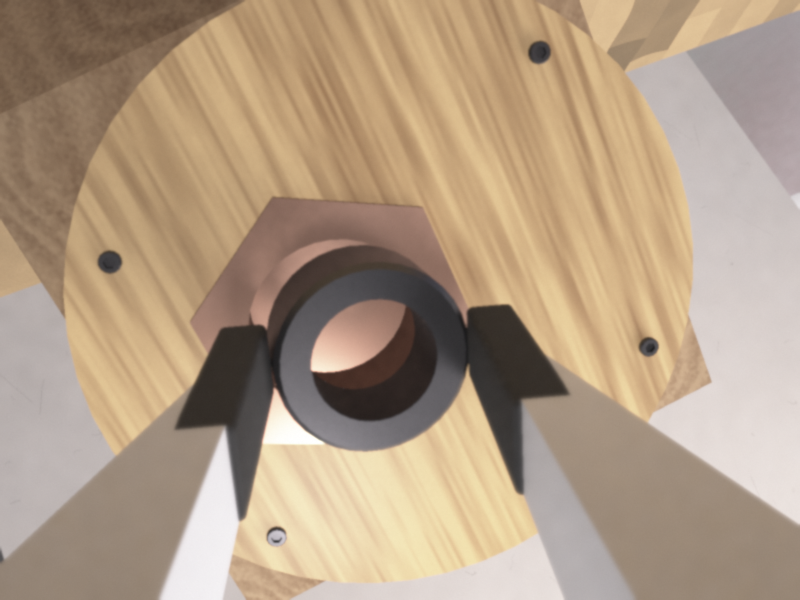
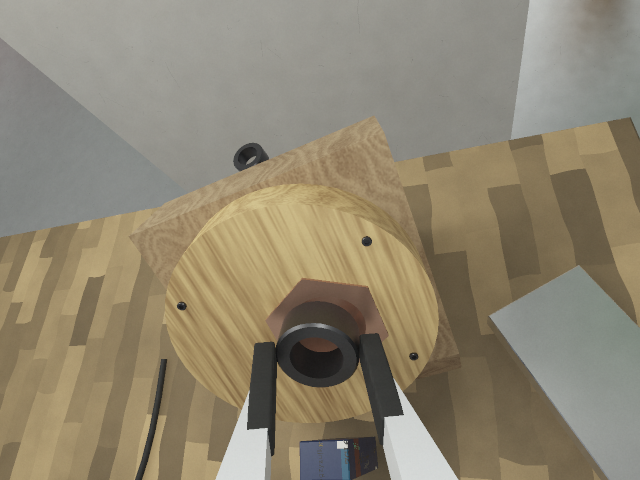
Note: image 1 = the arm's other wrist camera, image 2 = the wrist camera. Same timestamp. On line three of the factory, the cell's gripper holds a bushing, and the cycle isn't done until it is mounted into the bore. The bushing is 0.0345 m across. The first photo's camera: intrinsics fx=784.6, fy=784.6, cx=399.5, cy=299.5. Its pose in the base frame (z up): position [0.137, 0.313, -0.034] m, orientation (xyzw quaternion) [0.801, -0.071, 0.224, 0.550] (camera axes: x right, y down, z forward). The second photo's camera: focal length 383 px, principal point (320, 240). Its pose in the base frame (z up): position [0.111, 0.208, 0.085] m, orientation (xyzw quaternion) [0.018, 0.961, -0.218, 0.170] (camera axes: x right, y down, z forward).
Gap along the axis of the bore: 3.8 mm
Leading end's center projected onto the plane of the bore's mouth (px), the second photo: (320, 327)
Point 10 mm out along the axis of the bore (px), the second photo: (326, 343)
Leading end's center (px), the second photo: (320, 333)
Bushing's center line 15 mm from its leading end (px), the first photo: (375, 360)
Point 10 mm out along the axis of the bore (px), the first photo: (345, 344)
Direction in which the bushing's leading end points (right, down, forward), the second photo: [0.10, -0.45, 0.89]
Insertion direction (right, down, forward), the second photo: [0.03, -0.45, 0.89]
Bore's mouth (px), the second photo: (327, 328)
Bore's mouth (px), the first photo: (339, 328)
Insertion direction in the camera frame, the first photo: [-0.18, -0.27, 0.95]
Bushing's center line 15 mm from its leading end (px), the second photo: (316, 357)
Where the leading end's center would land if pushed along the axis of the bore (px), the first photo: (355, 328)
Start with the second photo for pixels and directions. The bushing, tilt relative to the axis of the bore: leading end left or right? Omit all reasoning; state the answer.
Right
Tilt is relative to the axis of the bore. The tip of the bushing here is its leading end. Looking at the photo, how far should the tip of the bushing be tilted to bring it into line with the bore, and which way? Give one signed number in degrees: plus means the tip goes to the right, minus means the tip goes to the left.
-4°
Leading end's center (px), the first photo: (358, 334)
